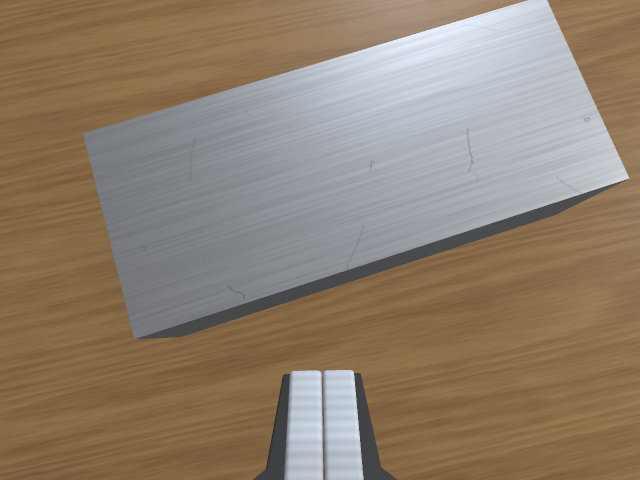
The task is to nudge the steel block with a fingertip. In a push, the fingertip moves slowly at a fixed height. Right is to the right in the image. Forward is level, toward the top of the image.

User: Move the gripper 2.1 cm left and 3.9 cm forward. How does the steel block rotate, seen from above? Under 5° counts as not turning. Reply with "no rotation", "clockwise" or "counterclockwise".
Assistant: clockwise
